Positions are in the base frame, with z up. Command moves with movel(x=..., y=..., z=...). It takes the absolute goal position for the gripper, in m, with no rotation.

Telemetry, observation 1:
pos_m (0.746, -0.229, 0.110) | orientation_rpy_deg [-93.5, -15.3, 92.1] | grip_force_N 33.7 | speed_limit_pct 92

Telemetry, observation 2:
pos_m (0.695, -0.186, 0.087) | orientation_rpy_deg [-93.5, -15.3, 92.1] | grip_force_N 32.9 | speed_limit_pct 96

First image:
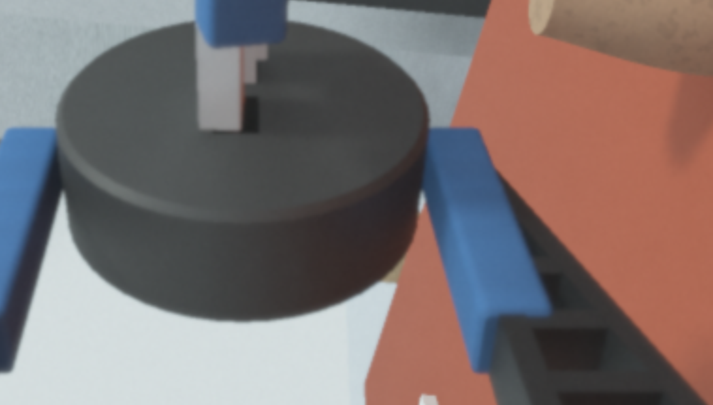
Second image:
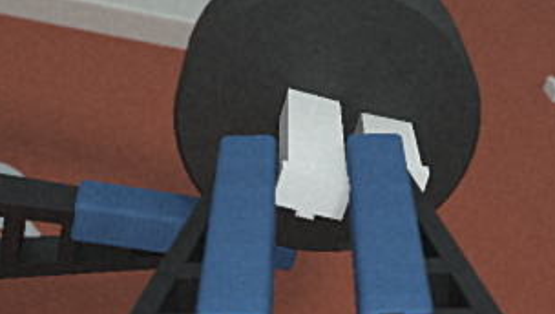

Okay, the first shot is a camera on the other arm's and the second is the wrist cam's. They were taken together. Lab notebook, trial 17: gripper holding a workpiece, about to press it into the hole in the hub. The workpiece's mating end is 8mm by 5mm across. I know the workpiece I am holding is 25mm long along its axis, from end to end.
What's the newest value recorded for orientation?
[-93.5, -15.3, 92.1]
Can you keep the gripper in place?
movel(x=0.695, y=-0.186, z=0.087)
